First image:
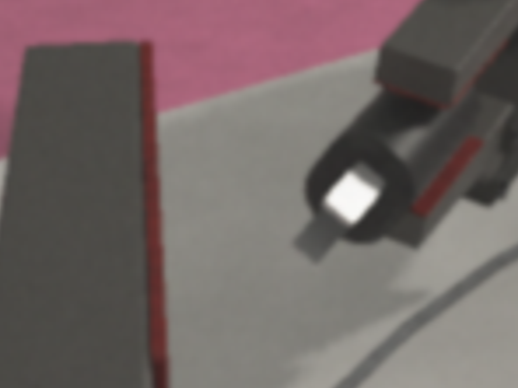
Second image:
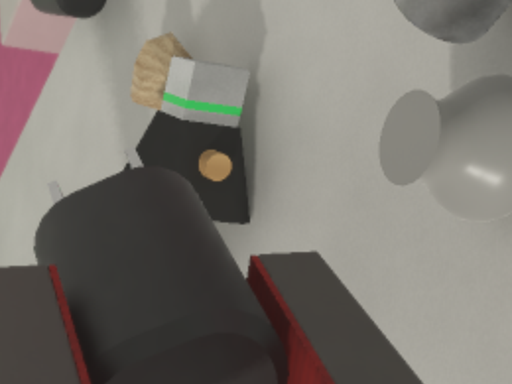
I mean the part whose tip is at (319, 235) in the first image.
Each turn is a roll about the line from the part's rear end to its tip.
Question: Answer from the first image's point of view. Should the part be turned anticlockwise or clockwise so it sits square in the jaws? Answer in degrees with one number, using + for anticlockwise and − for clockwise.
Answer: 24

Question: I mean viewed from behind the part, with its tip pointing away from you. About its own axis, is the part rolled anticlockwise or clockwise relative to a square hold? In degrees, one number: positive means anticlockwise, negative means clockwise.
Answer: 24

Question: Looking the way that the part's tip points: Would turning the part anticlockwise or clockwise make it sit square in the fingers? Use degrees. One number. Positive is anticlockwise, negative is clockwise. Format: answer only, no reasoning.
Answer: -24

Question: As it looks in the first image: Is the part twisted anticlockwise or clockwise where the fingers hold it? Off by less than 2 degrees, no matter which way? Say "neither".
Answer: Clockwise
